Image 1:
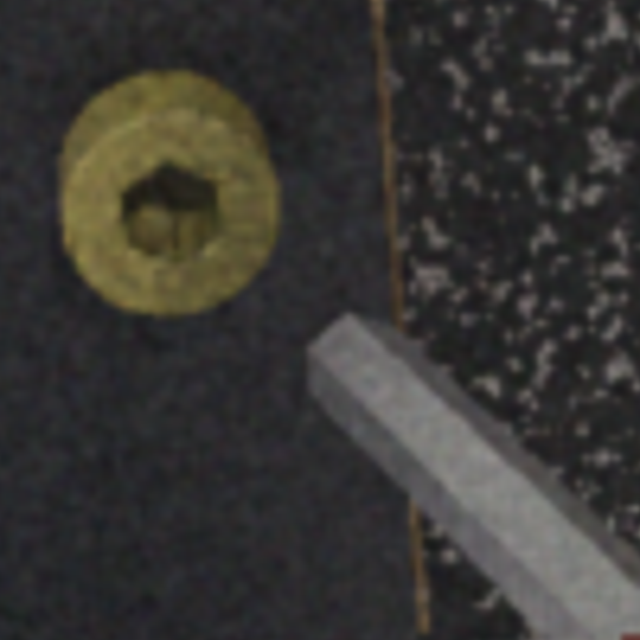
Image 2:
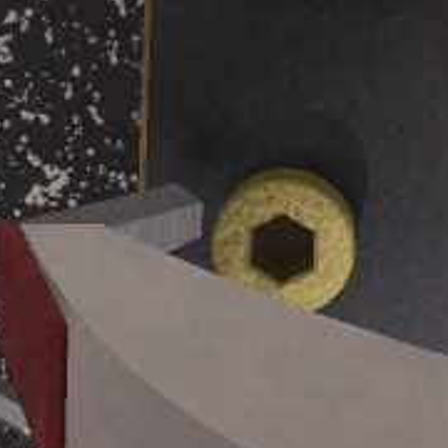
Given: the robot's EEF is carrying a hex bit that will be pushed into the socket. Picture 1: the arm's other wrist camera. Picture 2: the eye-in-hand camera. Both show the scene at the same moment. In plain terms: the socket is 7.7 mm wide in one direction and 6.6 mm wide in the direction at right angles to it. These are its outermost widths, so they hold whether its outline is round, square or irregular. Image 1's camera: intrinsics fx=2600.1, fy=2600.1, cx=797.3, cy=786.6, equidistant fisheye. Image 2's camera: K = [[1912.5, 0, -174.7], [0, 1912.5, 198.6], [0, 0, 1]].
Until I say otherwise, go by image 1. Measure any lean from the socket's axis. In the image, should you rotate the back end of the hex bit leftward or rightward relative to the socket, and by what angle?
Leftward, 16°
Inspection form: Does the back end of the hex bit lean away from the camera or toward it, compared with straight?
The back end leans 4° away from the camera.
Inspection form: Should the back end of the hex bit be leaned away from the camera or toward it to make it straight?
The back end should be leaned 4° toward the camera.
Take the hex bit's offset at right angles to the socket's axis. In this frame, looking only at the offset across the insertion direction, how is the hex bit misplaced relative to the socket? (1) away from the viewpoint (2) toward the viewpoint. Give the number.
1
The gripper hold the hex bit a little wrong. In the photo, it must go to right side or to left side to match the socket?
Left side
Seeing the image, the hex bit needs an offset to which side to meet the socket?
The left
